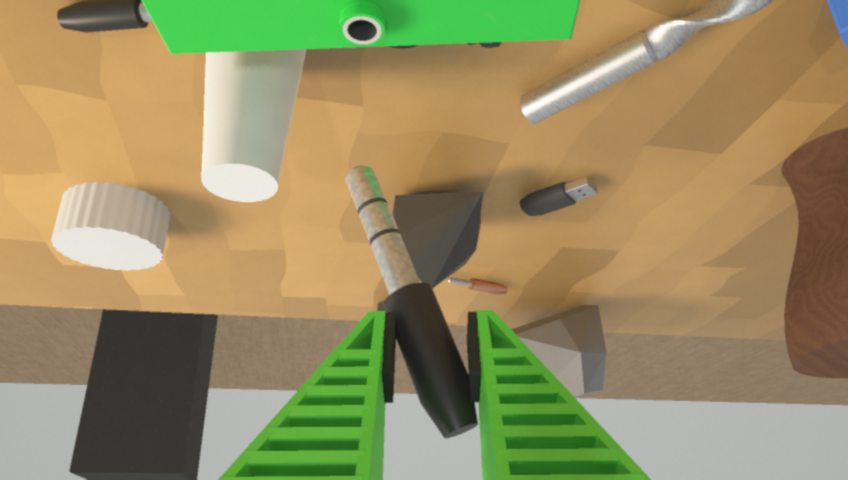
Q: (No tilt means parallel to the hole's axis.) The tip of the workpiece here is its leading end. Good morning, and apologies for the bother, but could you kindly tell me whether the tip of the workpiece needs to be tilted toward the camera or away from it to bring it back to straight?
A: Toward
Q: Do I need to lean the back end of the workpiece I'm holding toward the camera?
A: No.
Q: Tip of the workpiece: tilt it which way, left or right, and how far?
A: 20° to the right
